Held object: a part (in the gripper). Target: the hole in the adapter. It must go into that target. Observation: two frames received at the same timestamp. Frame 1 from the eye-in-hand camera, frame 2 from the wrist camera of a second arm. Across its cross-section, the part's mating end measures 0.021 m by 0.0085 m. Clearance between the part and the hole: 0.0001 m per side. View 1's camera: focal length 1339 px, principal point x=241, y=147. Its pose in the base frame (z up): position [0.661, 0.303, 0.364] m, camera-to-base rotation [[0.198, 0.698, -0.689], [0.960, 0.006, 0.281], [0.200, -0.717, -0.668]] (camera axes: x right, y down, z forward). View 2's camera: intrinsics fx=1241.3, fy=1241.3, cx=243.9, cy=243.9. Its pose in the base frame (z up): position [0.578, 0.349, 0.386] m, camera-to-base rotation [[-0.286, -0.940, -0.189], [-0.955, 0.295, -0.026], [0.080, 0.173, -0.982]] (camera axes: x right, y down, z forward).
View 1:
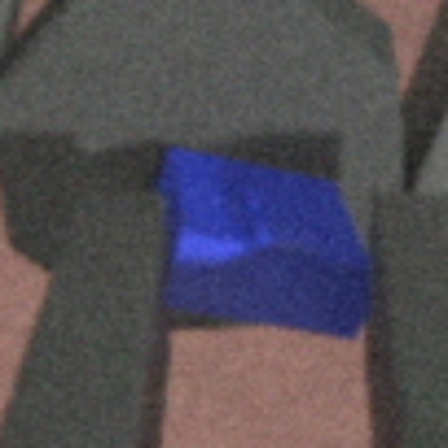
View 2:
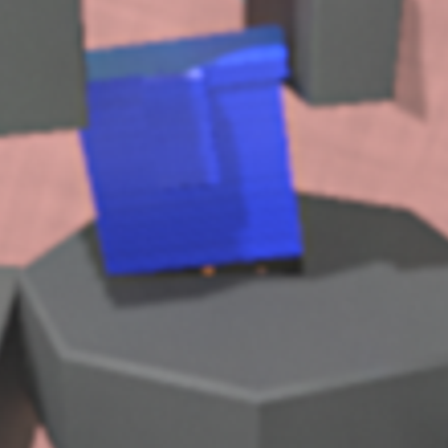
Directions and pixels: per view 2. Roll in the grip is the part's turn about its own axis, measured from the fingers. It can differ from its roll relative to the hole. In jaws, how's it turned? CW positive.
+17°

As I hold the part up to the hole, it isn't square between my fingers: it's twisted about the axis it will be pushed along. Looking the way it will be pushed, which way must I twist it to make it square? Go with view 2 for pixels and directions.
Counterclockwise

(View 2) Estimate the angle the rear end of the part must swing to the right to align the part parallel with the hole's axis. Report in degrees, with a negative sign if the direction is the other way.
8

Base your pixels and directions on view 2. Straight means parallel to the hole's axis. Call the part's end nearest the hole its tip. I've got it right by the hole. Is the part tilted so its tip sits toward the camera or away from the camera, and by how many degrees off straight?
Tip away from the camera, 6°

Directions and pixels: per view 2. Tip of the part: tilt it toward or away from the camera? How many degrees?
Toward, 6°

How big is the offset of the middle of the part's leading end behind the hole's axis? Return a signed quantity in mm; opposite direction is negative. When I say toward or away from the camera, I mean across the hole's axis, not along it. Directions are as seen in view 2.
-2.5

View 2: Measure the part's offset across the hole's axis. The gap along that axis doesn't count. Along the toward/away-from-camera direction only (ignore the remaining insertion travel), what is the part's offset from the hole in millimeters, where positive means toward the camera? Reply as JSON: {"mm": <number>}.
{"mm": 2.5}

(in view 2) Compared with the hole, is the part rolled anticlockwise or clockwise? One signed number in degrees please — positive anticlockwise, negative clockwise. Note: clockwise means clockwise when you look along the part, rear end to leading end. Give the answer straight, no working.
1
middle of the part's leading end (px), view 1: x=242, y=194
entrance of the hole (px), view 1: x=234, y=199
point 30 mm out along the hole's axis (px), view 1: x=227, y=345
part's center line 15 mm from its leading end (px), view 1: x=260, y=253
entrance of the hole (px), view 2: x=208, y=258
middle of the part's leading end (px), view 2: x=205, y=245
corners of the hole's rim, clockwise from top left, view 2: x=119, y=242, x=301, y=244, x=303, y=276, x=110, y=274
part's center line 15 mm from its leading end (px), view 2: x=184, y=123
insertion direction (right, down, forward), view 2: [0.00, 0.92, 0.40]
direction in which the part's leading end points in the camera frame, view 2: [0.13, 0.86, 0.50]
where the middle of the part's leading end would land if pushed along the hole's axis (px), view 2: x=205, y=268
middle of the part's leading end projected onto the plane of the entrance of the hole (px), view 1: x=242, y=183
